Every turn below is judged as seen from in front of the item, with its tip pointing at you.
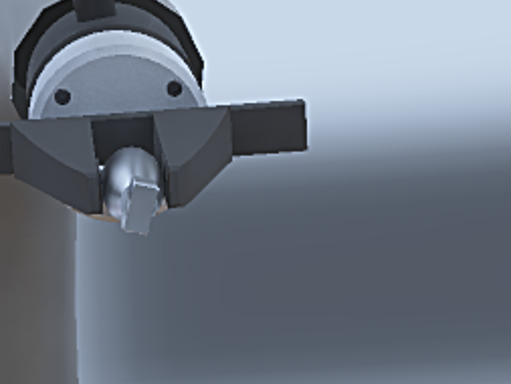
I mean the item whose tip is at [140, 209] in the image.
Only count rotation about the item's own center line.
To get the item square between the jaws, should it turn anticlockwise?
Yes
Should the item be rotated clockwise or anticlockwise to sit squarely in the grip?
Anticlockwise
